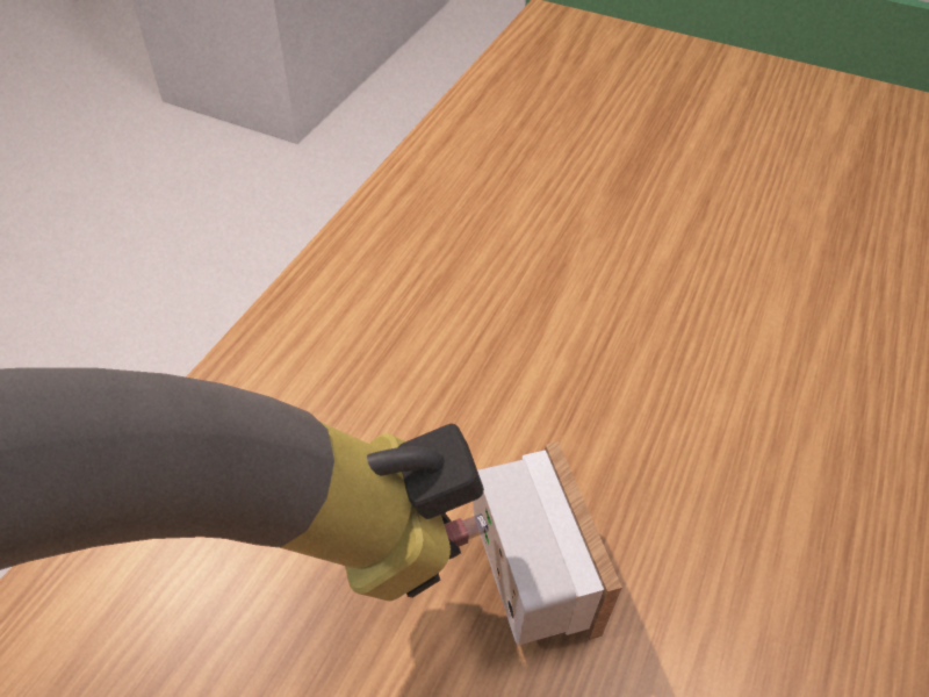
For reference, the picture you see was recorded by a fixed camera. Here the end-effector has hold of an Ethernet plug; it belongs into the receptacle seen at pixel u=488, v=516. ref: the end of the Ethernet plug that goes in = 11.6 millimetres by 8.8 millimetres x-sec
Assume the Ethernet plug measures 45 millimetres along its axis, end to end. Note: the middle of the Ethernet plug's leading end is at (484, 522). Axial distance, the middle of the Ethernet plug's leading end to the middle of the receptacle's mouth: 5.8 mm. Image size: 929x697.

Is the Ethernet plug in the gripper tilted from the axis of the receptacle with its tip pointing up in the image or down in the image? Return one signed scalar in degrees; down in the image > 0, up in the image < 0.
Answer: -7

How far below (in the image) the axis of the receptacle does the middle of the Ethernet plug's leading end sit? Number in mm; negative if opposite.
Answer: +3.1

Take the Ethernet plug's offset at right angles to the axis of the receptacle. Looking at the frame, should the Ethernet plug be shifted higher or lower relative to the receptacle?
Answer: Higher

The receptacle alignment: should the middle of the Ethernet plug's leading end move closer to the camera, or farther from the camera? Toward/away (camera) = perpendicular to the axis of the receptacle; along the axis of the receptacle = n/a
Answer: Farther

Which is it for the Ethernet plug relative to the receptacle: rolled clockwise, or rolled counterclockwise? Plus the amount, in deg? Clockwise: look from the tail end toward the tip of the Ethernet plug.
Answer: Can't tell exactly from this view: somewhere between 22 deg clockwise and 9 deg counterclockwise. I'd look again from closer, or from another side.
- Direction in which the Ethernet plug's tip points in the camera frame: [0.91, -0.30, 0.27]
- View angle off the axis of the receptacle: 80 deg
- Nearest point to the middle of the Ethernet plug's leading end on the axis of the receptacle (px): (480, 518)
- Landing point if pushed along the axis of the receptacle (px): (493, 520)
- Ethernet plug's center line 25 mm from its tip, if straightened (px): (449, 531)
